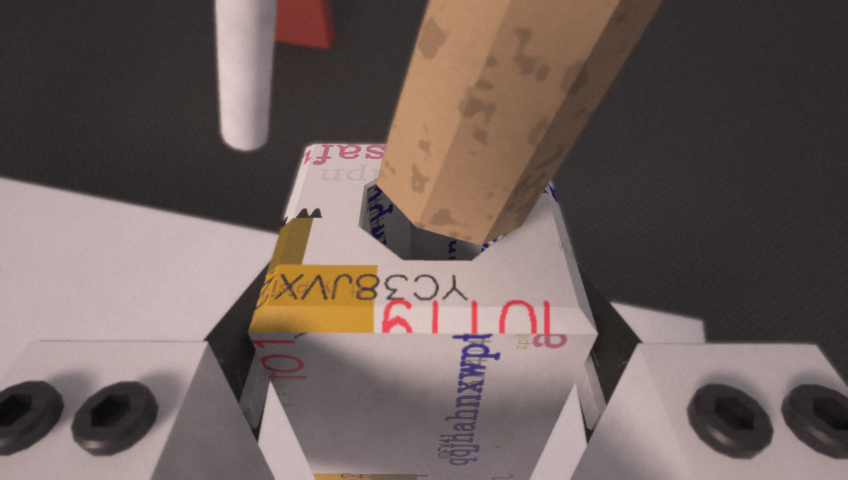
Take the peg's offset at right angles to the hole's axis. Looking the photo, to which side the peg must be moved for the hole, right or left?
Left

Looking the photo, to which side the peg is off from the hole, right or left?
Right

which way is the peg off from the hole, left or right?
right

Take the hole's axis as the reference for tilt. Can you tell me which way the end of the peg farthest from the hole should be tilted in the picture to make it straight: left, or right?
Left
